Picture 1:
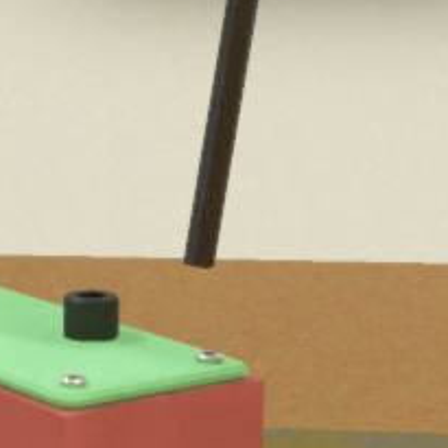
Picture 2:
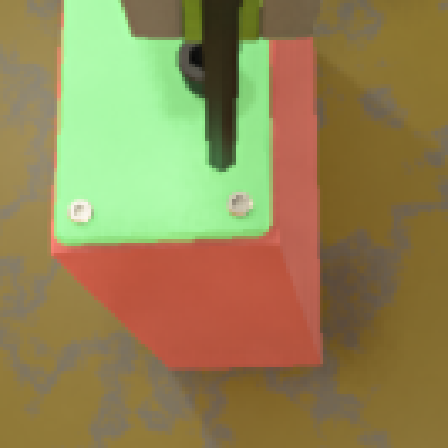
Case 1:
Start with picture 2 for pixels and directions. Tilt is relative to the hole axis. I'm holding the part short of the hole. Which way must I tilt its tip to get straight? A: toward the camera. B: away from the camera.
A
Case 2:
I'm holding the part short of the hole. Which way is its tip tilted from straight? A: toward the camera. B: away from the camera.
B
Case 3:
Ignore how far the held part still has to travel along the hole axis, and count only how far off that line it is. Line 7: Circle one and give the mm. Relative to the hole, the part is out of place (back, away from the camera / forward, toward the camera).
Forward, toward the camera, 23.7 mm
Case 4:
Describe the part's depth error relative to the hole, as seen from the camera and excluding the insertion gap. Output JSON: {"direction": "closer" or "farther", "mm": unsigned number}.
{"direction": "closer", "mm": 23.7}
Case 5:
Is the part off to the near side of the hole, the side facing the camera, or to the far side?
near
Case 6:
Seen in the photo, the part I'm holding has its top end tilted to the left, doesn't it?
No
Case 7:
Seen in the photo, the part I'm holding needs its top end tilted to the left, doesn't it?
Yes
